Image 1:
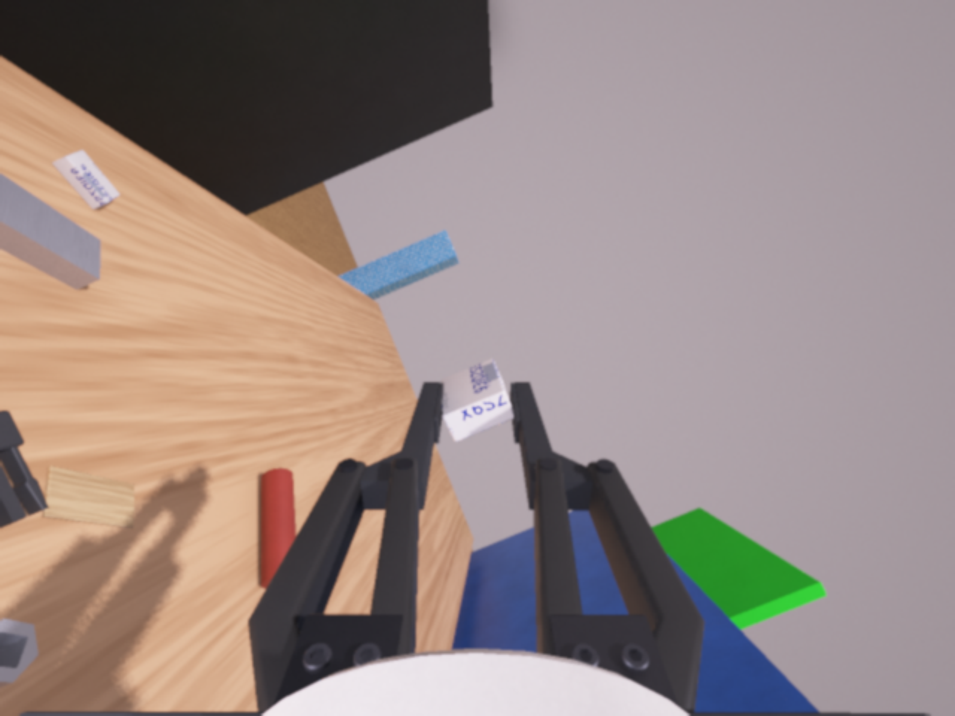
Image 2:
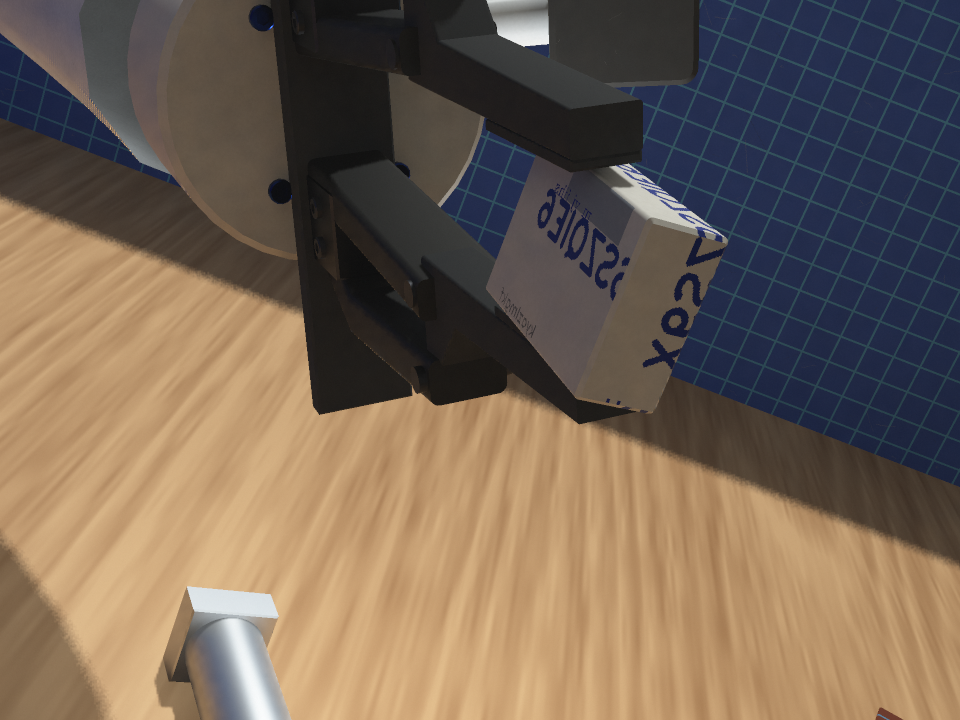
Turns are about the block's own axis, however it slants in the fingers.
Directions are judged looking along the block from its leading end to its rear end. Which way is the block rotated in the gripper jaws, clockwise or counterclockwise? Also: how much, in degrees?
clockwise, 22 degrees
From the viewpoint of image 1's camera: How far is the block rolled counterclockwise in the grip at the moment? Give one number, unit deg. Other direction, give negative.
22
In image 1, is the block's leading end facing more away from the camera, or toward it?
away
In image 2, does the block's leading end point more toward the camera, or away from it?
toward
